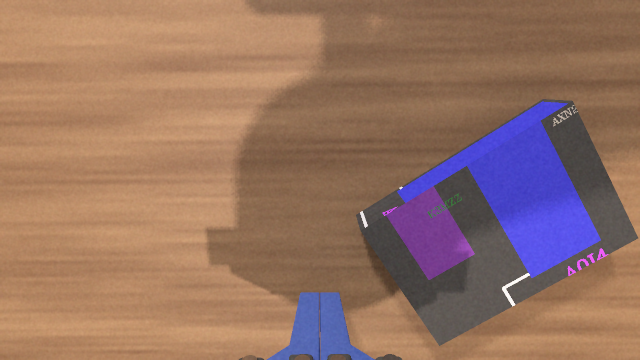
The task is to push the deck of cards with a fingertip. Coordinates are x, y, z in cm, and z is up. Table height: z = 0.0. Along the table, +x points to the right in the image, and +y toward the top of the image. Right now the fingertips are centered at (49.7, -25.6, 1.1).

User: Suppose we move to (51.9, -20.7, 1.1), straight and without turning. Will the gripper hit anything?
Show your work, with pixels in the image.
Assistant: Path of the gripper's tip: (319, 306) to (378, 186)
Height above the table: 1.1 cm to 1.1 cm
After 2.5 cm, a finger hits the deck of cards at (369, 244).
Answer: Yes.
